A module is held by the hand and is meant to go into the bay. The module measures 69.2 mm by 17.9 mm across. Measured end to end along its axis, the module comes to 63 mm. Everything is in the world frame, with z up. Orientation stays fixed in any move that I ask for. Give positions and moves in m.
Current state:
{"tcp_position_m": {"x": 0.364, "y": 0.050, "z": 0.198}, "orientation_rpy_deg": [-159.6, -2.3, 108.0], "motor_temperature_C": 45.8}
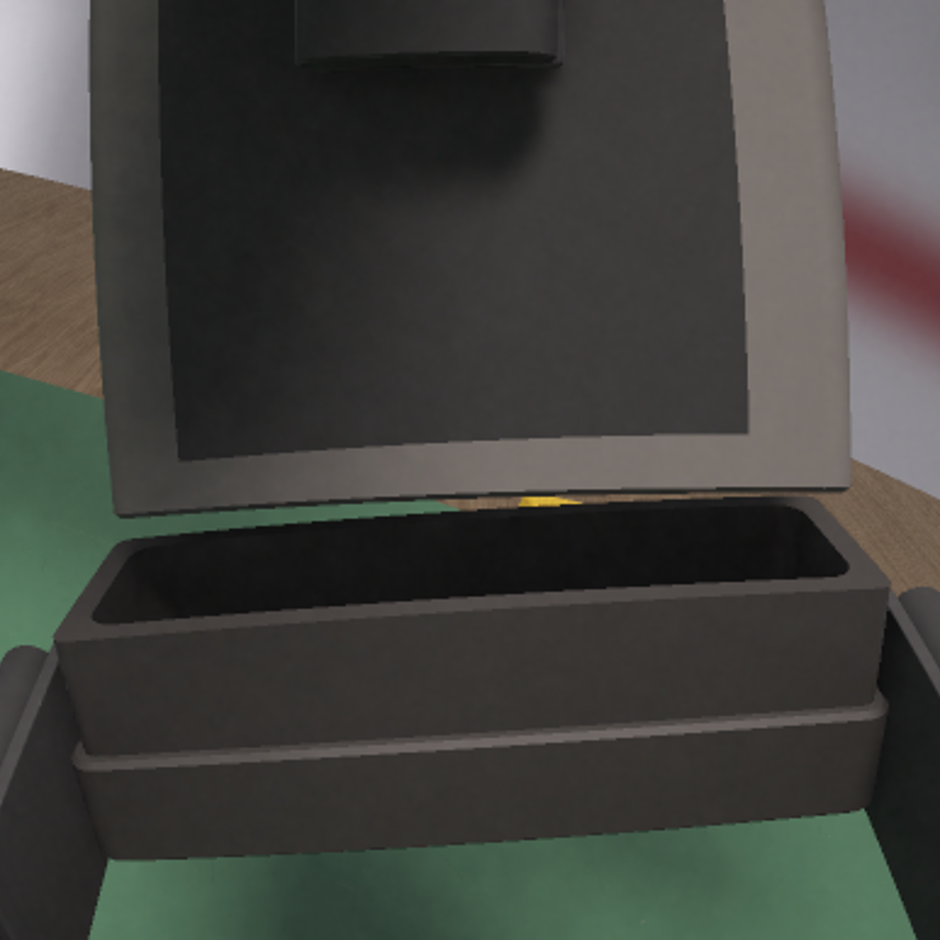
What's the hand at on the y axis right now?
0.050
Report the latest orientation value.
[-159.6, -2.3, 108.0]
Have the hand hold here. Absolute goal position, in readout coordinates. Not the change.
{"x": 0.364, "y": 0.050, "z": 0.198}
